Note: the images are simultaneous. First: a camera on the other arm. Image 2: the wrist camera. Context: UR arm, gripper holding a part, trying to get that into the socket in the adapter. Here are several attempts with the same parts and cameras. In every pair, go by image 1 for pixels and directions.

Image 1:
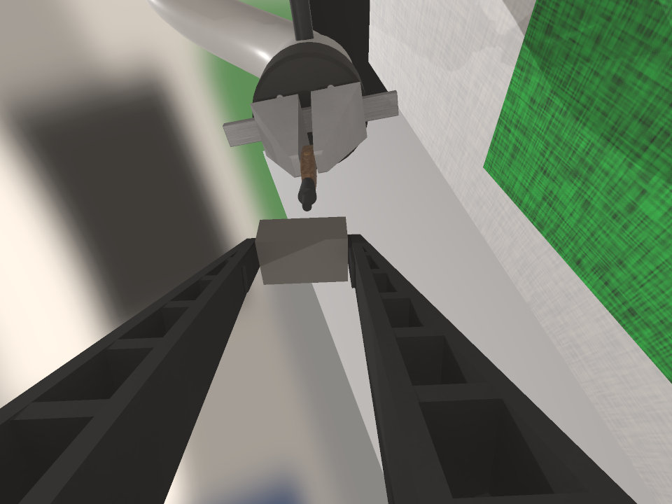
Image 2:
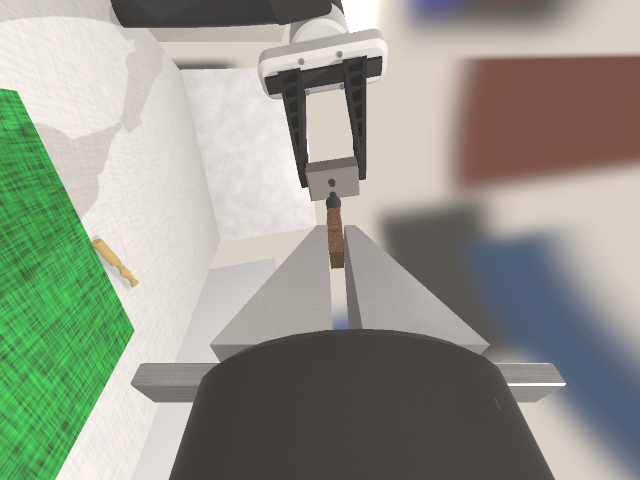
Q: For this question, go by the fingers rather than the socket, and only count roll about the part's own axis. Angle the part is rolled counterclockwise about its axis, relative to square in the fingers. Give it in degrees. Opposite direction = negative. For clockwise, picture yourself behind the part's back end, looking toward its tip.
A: 6.5
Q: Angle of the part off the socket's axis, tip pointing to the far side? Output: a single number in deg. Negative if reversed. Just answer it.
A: 0.3
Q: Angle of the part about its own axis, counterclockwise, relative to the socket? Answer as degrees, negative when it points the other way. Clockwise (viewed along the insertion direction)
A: -2.2
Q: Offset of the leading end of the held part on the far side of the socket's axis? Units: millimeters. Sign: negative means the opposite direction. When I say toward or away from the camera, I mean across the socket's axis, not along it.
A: -2
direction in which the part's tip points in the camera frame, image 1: [0.03, 0.64, -0.77]
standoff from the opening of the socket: 18 mm

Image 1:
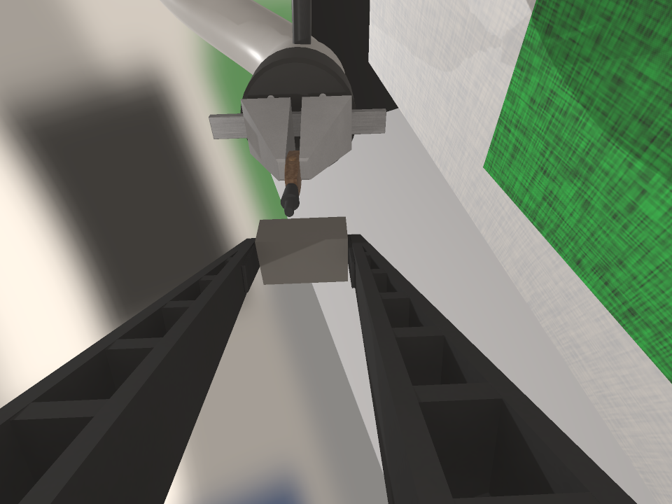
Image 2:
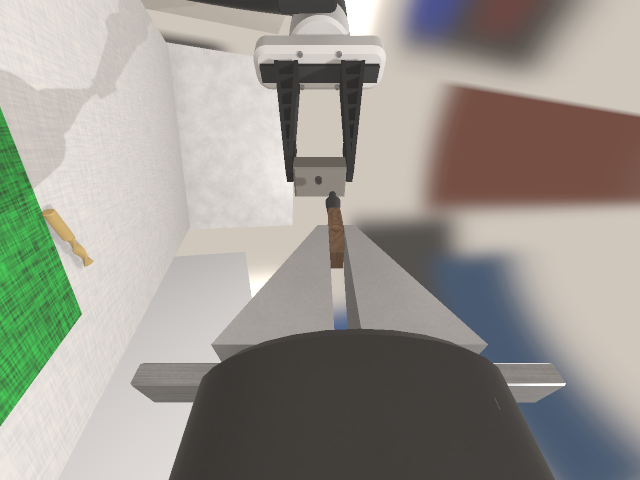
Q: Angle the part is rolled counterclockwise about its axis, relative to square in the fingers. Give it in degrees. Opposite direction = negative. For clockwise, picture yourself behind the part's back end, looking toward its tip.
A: 0.0
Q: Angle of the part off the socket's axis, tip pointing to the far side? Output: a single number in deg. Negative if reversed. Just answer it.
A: -0.2
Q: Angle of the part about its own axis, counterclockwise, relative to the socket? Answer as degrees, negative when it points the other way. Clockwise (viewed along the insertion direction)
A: 0.0
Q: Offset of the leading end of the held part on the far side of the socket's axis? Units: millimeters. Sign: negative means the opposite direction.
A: 1
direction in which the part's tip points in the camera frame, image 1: [0.03, 0.63, -0.77]
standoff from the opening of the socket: 17 mm

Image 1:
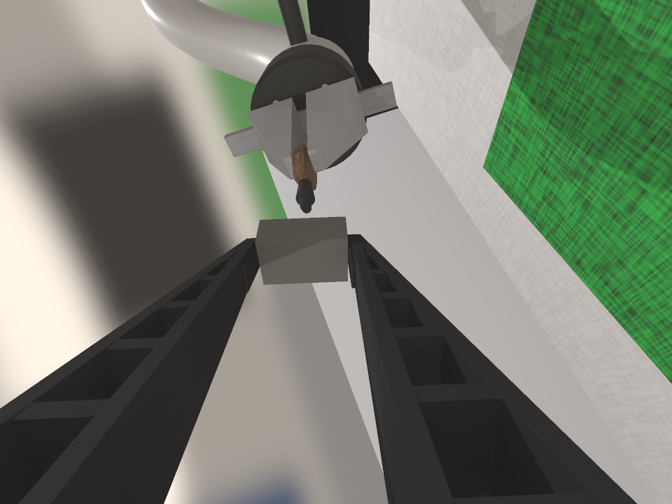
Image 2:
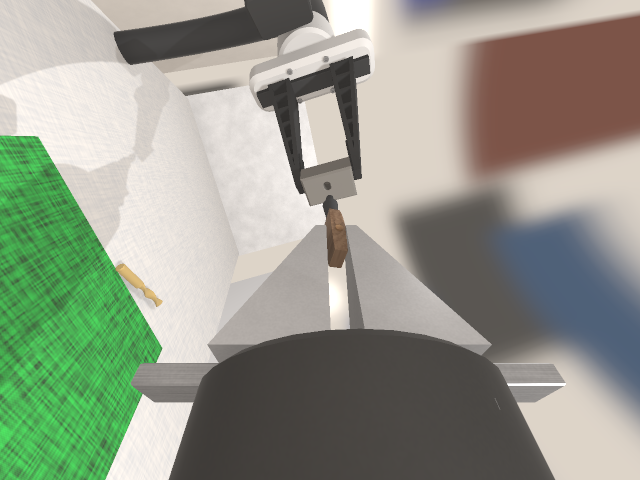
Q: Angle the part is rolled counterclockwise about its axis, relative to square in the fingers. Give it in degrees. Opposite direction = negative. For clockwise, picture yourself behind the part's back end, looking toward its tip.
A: -13.3
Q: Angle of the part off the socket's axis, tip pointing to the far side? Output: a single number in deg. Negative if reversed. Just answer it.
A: 1.7
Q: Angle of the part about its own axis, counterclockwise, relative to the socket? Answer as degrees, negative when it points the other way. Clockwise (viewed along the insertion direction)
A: -29.1
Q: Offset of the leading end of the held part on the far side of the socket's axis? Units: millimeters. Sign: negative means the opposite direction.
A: -1
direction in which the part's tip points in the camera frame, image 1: [0.08, 0.66, -0.75]
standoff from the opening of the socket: 18 mm

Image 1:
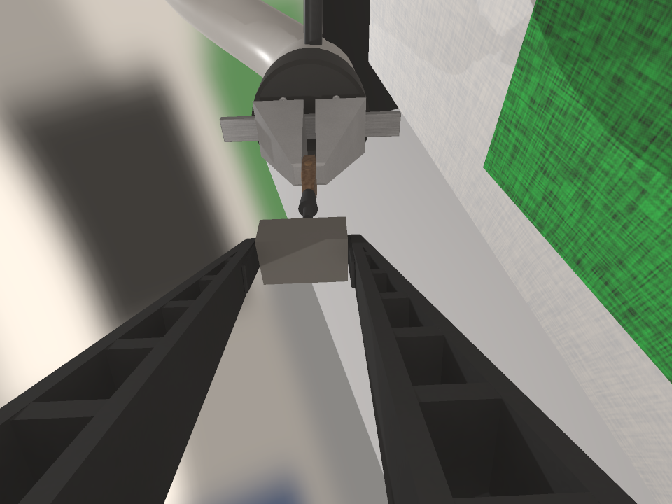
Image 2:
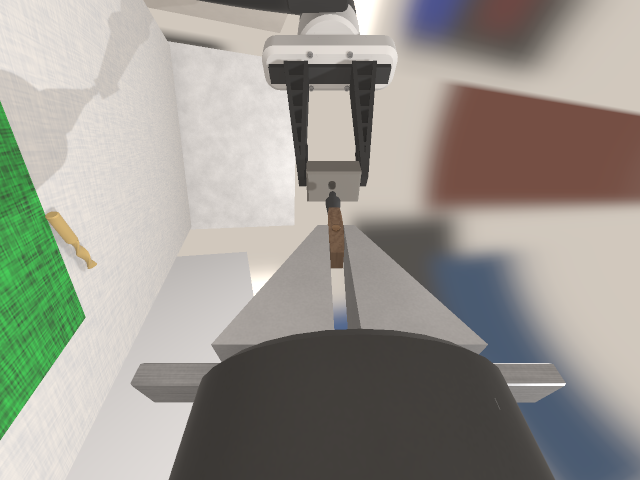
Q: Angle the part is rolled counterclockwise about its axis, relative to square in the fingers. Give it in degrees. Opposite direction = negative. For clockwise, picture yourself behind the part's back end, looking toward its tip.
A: 0.0
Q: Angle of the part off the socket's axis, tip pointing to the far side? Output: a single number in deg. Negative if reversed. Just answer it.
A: 0.0
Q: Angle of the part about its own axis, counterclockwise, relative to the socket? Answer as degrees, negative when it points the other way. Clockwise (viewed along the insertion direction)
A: 0.0
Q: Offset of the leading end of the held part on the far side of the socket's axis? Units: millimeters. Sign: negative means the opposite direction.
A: 0
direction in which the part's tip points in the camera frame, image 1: [0.03, 0.63, -0.77]
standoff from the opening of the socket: 11 mm
